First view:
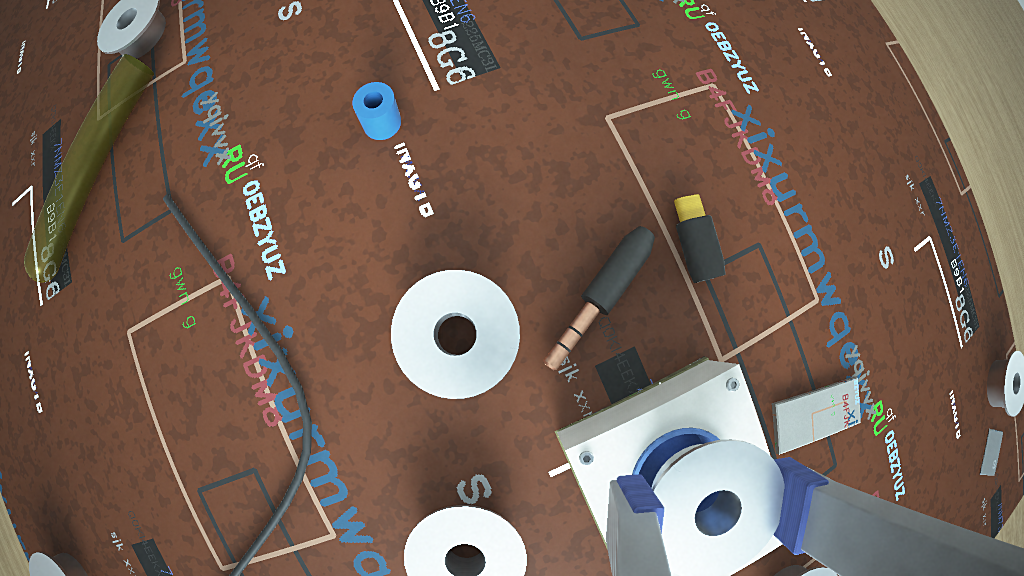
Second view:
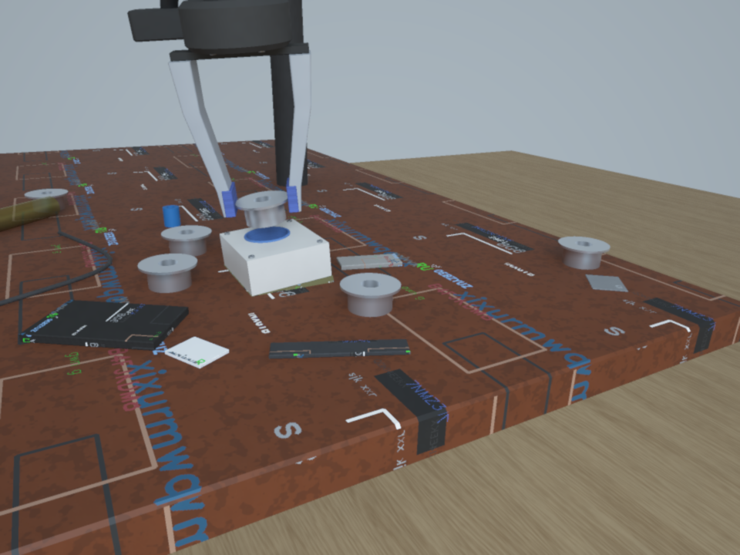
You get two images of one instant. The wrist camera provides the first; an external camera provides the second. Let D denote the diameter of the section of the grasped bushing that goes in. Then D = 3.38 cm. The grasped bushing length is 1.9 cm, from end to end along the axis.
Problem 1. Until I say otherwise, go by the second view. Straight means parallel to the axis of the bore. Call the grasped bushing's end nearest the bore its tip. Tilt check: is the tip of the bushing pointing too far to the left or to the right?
right
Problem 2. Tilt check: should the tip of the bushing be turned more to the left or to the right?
left
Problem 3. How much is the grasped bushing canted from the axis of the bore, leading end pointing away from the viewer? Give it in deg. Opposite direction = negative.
1.6
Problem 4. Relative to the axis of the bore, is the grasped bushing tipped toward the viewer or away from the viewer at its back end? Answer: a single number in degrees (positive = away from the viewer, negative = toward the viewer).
-1.6
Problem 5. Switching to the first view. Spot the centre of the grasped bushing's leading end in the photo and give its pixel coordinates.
(698, 491)
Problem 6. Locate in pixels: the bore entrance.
(684, 482)
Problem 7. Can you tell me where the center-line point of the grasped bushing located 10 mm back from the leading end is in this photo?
(708, 502)
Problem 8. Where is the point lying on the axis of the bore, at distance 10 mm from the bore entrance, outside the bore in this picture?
(694, 490)
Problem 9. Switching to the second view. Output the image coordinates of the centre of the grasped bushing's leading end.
(266, 220)
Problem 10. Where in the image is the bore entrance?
(267, 233)
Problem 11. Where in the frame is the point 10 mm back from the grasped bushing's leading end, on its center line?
(264, 209)
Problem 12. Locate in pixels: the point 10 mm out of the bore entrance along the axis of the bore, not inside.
(265, 222)
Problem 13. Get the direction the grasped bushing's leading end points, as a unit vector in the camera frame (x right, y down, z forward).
[0.11, 0.90, 0.43]
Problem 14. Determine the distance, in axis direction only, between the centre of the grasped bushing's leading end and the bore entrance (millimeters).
11.5 mm
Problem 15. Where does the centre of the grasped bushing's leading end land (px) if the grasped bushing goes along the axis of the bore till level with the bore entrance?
(268, 233)
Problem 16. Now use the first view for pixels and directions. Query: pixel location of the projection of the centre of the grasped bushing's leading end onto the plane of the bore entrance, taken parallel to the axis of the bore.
(686, 481)
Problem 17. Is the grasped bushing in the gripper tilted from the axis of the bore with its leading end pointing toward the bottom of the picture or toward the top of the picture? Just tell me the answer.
up
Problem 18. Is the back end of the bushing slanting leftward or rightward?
It slants leftward.
